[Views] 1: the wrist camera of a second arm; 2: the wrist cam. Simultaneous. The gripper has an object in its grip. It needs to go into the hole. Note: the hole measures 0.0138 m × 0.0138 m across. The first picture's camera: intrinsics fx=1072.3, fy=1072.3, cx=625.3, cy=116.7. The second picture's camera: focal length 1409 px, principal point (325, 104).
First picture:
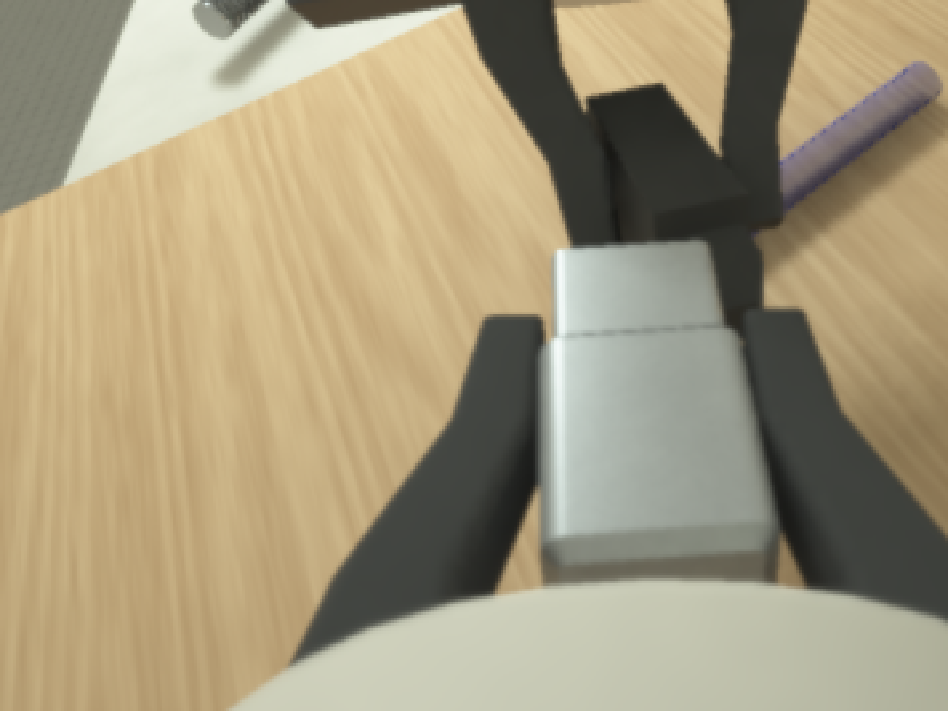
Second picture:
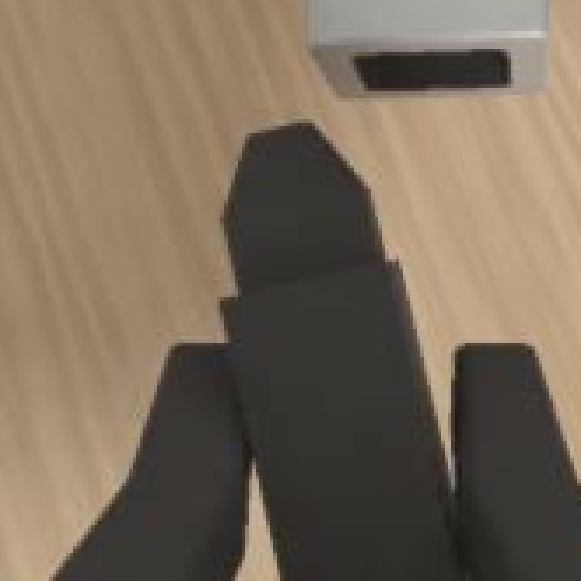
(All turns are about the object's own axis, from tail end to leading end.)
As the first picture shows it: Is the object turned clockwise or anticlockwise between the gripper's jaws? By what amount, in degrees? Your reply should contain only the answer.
clockwise, 5°

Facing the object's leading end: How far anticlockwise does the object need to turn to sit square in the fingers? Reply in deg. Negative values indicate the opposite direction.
+5

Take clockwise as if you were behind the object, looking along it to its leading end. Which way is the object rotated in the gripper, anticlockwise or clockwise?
anticlockwise
